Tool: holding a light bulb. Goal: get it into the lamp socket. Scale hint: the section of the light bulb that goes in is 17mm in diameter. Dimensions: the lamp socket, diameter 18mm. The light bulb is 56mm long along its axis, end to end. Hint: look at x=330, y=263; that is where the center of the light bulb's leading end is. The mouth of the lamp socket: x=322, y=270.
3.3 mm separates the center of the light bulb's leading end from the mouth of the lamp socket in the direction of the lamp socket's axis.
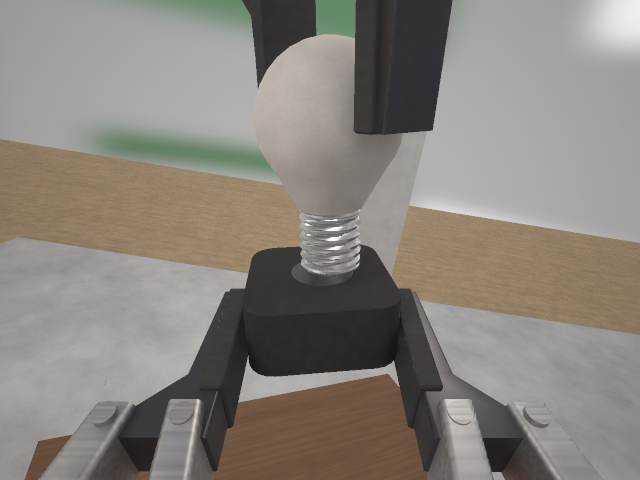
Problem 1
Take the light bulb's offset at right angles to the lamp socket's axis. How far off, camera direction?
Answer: 2.3 mm too close to the camera.

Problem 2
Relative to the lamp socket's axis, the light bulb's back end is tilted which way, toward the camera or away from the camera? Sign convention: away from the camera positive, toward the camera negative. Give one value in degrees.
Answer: 0

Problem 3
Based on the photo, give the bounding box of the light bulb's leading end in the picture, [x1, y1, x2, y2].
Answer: [303, 252, 357, 276]

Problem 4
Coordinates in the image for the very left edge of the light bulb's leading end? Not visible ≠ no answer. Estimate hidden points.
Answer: x=303, y=264

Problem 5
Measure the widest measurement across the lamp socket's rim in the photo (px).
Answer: 61

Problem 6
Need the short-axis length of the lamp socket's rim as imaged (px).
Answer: 28

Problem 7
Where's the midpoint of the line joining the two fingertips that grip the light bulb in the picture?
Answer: x=332, y=127

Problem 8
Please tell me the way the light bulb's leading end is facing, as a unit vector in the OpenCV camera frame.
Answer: [0.02, 0.93, 0.37]

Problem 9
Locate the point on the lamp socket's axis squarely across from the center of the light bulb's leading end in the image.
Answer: x=322, y=260

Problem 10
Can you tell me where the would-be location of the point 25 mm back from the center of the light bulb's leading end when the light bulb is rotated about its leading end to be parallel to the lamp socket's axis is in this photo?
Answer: x=329, y=175

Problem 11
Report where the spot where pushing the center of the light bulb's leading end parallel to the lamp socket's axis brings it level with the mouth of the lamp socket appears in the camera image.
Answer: x=330, y=274

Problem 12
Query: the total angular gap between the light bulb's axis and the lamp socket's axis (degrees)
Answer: 0
